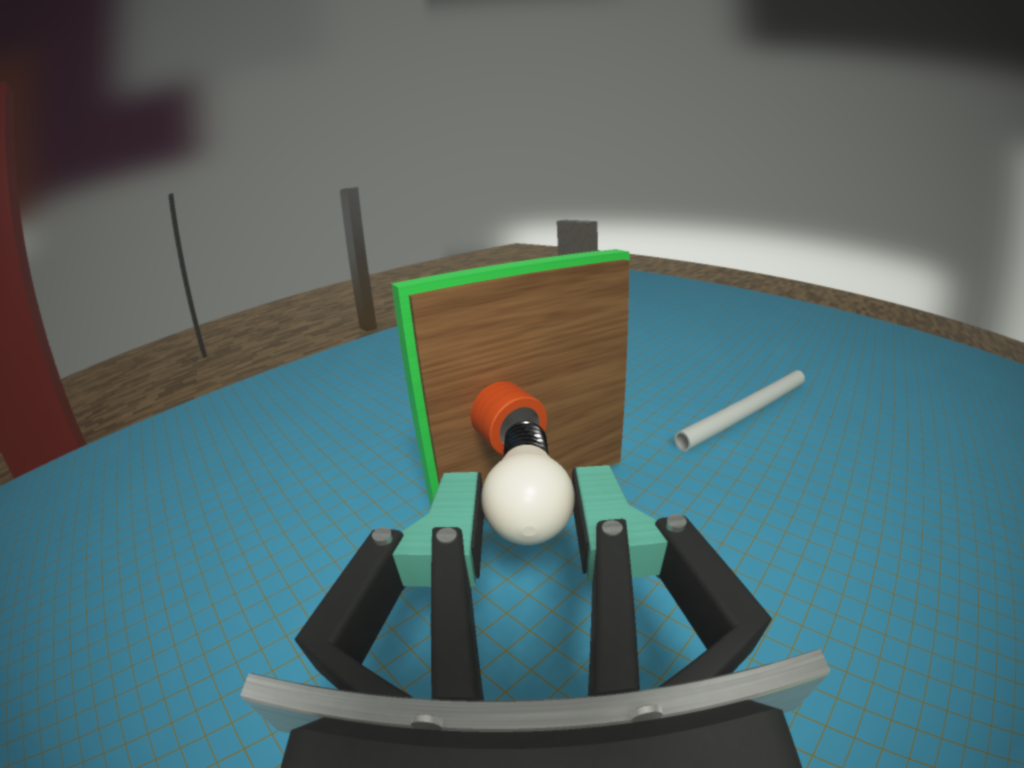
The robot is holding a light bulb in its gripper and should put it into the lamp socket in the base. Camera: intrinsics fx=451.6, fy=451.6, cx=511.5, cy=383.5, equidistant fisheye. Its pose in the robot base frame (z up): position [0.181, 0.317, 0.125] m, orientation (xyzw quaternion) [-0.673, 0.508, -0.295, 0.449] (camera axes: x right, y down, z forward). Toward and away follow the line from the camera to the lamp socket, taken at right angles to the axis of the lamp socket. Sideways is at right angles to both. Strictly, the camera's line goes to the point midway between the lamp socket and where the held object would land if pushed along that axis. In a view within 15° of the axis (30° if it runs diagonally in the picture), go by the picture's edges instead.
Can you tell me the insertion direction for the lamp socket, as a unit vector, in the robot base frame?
[0.68, 0.73, 0.00]

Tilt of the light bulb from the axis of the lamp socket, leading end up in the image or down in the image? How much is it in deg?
24° up

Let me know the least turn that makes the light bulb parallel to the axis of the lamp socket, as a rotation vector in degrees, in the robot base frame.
[-1, 1, 29]

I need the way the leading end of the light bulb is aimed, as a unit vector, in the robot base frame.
[0.95, 0.31, 0.03]

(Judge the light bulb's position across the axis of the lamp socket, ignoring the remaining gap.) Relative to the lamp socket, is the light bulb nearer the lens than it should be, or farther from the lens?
Farther

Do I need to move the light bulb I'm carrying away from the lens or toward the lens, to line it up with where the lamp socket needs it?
I need to move it toward the lens.

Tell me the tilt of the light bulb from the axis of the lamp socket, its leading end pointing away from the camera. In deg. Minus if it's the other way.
18

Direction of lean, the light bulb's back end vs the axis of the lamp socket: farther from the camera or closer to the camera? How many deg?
18° closer

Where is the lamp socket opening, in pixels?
(519, 428)

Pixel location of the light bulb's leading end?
(525, 438)

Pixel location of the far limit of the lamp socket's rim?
(532, 439)

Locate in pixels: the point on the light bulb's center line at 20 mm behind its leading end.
(526, 476)

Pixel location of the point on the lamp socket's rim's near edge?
(506, 416)

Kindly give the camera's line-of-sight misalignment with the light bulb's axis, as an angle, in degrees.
34

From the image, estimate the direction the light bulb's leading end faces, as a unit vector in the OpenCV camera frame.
[0.00, -0.45, 0.89]

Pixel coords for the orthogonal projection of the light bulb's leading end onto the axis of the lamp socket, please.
(525, 432)

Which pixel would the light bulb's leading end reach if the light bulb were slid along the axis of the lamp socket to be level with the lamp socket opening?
(520, 434)
